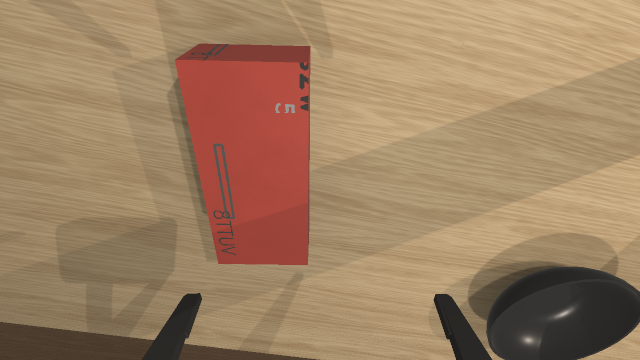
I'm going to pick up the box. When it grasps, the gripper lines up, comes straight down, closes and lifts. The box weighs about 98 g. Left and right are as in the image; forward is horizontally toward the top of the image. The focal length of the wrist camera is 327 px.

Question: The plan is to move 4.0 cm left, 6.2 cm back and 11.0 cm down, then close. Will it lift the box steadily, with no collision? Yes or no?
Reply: Yes

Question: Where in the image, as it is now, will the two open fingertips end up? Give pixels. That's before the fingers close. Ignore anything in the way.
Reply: (208, 229) and (329, 229)

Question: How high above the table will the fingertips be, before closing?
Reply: 1.2 cm
